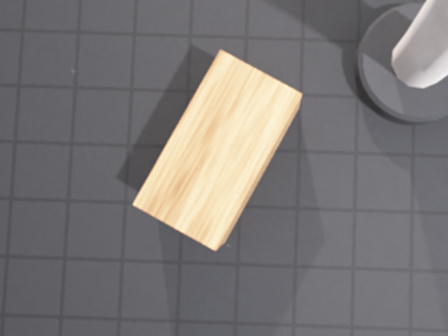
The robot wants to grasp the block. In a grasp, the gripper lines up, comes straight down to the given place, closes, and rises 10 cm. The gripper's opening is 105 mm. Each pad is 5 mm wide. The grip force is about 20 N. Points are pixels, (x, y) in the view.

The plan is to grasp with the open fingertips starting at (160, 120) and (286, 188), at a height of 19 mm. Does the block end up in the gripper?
Yes.
